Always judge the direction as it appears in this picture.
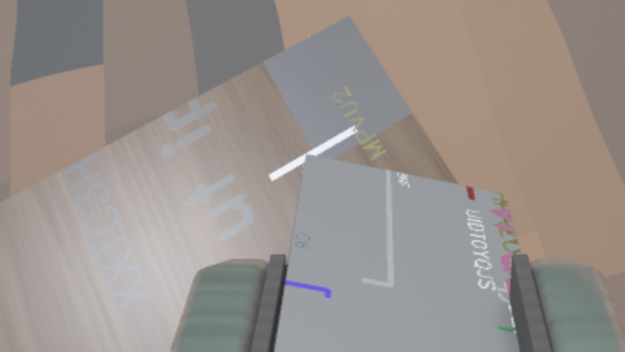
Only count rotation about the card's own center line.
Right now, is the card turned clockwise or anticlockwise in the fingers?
Clockwise
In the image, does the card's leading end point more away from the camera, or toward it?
Away
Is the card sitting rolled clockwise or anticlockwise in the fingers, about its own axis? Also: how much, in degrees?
13° clockwise
